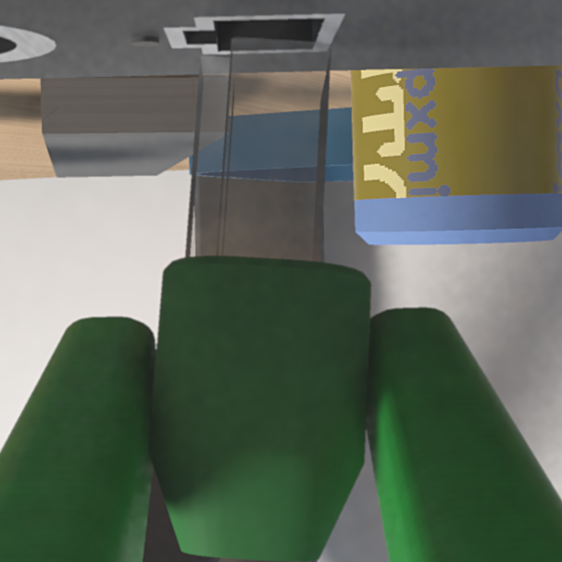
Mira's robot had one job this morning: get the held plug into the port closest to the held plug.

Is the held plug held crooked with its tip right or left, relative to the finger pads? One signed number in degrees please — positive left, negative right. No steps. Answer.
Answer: -5.2
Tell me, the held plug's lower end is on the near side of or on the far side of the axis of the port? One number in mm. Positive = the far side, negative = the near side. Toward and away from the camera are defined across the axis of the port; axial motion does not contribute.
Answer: 0
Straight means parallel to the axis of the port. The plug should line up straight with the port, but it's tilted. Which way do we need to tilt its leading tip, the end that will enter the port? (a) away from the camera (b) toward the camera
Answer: b
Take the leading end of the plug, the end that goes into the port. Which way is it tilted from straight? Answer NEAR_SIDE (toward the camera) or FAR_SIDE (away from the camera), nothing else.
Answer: FAR_SIDE
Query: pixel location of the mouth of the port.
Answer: [267, 35]
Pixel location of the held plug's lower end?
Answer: [279, 69]
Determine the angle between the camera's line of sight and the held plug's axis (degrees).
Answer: 69.2°
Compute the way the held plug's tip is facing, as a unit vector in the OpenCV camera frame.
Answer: [0.06, -0.98, 0.21]
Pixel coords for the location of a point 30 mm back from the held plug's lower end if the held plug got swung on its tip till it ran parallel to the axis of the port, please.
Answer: [291, 489]
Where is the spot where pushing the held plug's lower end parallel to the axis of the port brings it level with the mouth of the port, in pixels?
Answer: [278, 35]
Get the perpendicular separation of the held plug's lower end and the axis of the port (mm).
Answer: 1 mm
